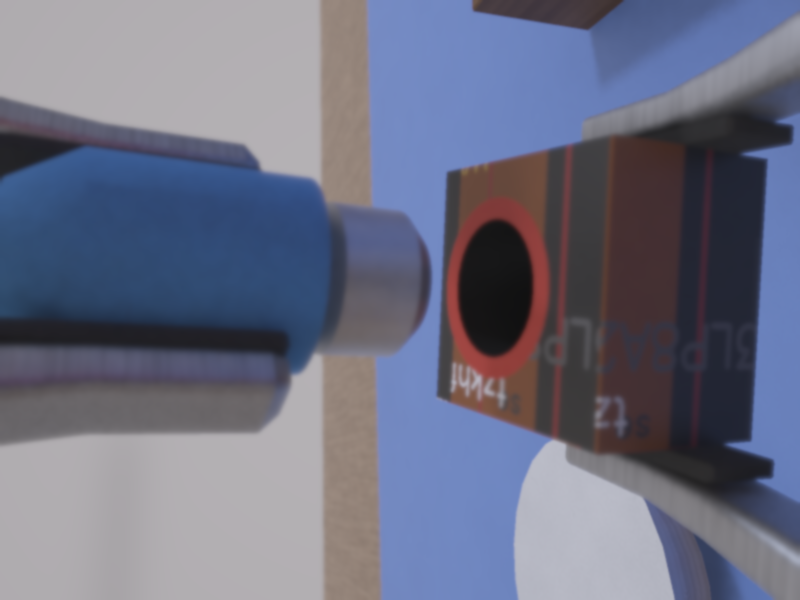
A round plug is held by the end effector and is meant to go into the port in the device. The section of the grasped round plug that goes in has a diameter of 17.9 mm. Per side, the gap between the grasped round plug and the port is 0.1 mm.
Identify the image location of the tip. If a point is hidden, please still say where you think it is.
(409, 285)
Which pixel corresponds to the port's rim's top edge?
(495, 218)
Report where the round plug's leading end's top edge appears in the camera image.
(413, 234)
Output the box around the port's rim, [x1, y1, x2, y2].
[457, 218, 534, 357]
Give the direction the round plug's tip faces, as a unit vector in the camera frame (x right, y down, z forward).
[0.91, 0.07, 0.40]
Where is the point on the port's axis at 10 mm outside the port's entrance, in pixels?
(424, 285)
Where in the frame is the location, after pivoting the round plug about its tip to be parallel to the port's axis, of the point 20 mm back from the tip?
(248, 279)
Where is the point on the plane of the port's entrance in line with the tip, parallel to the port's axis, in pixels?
(492, 288)
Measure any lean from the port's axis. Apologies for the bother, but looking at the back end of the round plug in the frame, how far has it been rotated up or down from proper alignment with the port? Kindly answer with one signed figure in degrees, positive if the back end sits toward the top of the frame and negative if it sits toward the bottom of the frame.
+2.3°
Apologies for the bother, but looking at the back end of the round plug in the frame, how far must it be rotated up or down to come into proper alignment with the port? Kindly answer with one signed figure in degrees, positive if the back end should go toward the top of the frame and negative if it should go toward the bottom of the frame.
-2.3°
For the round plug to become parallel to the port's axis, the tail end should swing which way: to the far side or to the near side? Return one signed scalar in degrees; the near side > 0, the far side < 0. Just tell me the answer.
2.3
